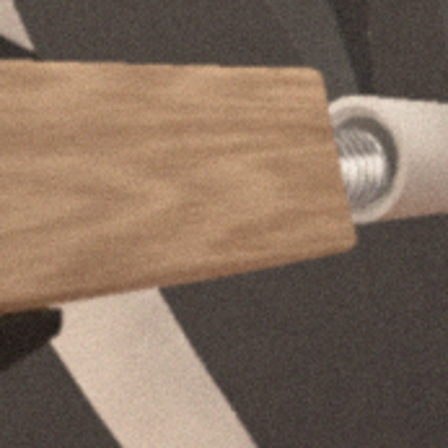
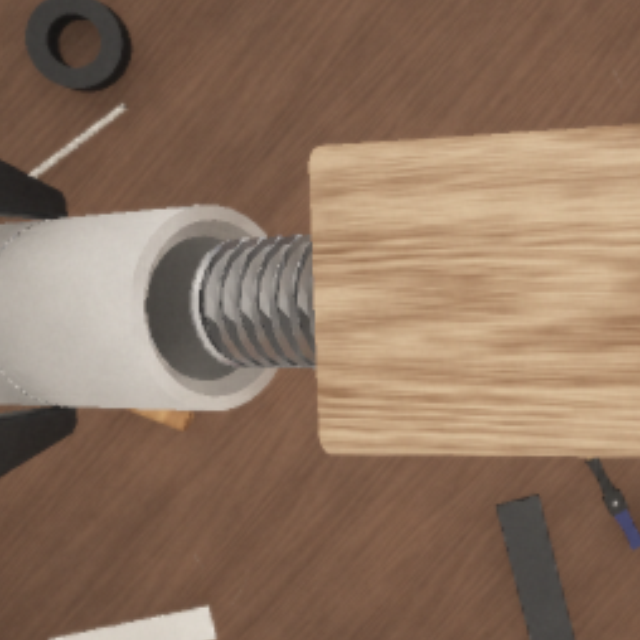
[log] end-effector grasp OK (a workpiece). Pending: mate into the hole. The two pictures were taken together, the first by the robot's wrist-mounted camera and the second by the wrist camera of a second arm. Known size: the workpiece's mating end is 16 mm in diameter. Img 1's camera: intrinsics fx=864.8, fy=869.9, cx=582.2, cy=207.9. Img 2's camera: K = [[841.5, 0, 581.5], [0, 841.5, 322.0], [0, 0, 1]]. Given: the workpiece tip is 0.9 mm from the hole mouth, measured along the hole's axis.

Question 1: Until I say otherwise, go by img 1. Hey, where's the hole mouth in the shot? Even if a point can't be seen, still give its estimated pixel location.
(354, 160)

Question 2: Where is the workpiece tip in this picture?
(355, 168)

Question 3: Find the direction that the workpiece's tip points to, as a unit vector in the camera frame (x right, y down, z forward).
[0.38, -0.09, 0.92]

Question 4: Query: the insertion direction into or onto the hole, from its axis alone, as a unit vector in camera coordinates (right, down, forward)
[0.39, -0.06, 0.92]

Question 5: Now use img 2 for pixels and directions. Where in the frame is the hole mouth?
(220, 308)

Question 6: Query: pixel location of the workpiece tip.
(237, 303)

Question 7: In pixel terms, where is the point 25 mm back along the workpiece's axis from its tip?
(414, 298)

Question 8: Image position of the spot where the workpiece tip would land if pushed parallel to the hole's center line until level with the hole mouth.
(231, 303)

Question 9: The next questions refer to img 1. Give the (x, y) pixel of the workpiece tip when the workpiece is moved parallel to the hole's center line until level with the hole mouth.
(358, 168)

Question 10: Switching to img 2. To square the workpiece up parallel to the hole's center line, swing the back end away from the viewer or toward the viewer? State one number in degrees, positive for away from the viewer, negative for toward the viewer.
-2

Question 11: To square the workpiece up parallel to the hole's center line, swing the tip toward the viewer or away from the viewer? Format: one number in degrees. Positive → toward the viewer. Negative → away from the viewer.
-2

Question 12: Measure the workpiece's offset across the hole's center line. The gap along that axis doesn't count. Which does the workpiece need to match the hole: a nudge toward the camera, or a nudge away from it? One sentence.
It needs a nudge toward the camera.

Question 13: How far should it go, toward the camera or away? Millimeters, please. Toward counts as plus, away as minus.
+2 mm

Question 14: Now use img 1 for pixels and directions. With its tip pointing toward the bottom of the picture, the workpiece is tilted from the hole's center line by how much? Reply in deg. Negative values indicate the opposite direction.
-2

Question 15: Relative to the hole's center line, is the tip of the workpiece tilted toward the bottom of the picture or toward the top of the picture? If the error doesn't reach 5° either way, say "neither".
neither
